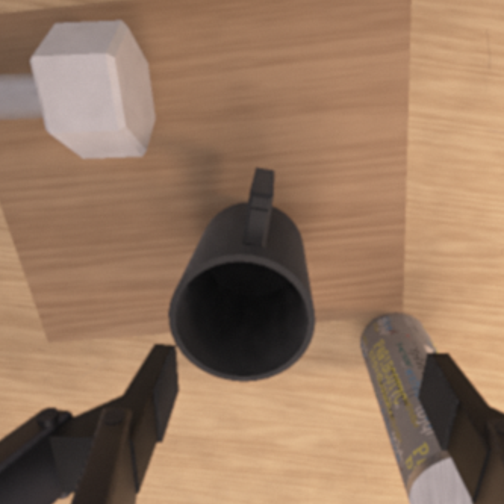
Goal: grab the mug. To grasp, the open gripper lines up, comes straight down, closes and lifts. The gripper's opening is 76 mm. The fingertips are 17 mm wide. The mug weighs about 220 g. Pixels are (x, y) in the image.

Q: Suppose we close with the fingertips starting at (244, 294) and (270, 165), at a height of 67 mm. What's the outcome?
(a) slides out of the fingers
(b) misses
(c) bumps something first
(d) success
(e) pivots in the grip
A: d
